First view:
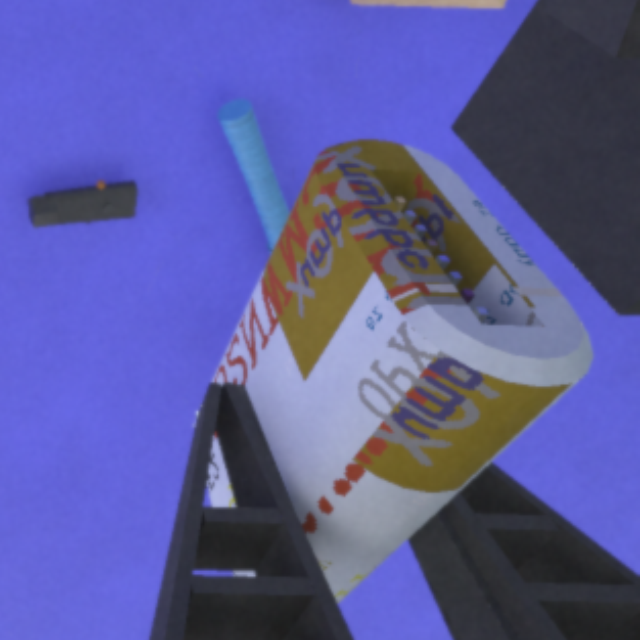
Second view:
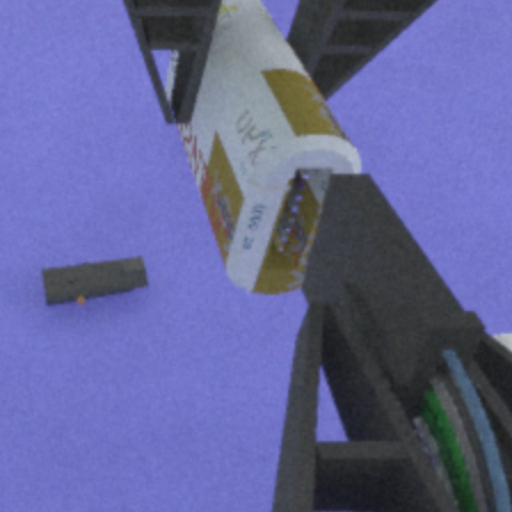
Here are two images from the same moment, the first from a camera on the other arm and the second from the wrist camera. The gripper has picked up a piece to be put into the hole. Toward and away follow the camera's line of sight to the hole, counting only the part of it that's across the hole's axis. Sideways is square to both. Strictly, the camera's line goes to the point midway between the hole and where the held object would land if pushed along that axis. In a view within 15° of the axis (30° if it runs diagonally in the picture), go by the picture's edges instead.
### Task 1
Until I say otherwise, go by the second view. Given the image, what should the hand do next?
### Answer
Tilt the piece's back end 3 deg away from the viewer, pivoting on its leading end. Turn it 3 deg clockwise, as seen from its back end. Move the piece 3.4 mm to the left and 5.2 mm away from the viewer. Then slide it straight in.
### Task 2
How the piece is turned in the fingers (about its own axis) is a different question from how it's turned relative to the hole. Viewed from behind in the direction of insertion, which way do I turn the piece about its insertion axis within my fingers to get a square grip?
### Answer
Clockwise
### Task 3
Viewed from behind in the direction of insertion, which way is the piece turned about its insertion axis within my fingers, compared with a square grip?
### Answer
Anticlockwise
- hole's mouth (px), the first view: (446, 238)
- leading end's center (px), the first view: (549, 211)
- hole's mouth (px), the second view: (296, 221)
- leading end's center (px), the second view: (332, 232)
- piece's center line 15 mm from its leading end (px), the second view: (384, 325)
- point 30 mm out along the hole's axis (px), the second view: (390, 418)
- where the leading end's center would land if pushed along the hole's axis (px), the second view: (308, 188)
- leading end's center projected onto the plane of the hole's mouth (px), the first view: (485, 290)
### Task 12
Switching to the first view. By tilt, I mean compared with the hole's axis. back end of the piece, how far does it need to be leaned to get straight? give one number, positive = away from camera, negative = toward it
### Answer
+2°
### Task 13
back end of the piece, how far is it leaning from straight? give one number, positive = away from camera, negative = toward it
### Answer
-2°
